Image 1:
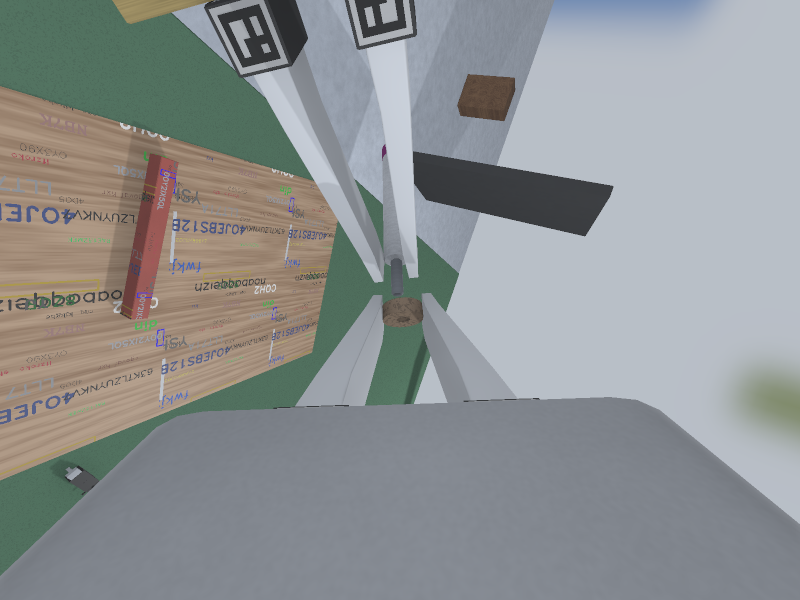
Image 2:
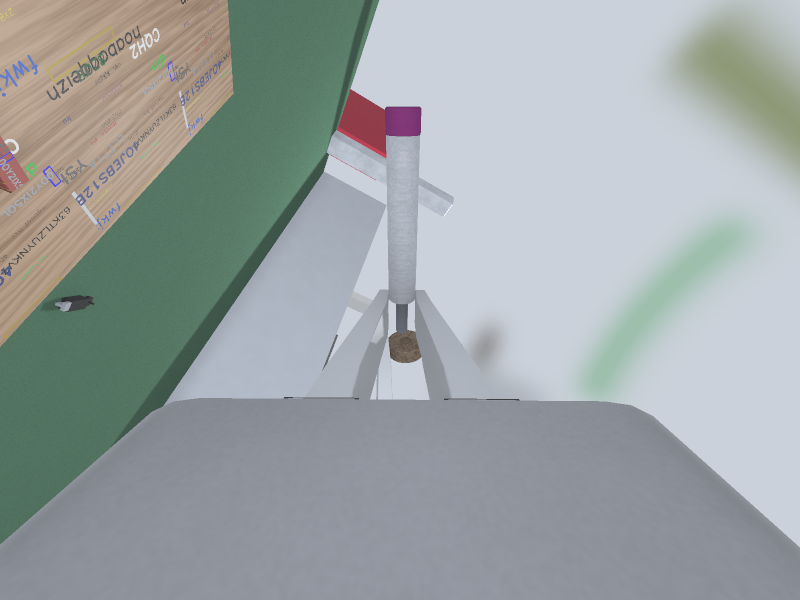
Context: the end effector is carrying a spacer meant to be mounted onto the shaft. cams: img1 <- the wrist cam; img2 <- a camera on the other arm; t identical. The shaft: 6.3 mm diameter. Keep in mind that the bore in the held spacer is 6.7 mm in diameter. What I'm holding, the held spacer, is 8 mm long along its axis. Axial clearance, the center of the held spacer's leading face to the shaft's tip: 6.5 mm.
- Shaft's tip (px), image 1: [397, 294]
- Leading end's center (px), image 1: [402, 306]
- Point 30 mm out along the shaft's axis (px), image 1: [399, 350]
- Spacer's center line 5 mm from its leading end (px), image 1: [402, 315]
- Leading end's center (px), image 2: [405, 340]
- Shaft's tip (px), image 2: [401, 331]
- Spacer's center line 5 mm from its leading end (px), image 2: [405, 347]
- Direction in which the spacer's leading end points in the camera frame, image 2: [-0.04, -0.86, -0.51]
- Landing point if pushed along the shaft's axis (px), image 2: [405, 331]
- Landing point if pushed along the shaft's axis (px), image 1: [401, 294]
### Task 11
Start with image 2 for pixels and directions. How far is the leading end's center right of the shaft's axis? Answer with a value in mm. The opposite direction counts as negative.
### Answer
2.1
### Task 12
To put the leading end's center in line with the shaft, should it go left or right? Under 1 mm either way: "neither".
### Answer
Left
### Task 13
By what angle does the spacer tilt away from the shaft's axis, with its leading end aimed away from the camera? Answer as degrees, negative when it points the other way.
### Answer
-1
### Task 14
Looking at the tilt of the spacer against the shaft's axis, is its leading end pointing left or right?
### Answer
Left
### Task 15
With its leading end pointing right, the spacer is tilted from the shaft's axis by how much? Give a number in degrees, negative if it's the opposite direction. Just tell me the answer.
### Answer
-3
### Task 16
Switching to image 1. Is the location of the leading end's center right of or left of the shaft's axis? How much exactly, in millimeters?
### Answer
Right, 2.1 mm
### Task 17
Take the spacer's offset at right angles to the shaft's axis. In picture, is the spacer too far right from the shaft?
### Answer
Yes
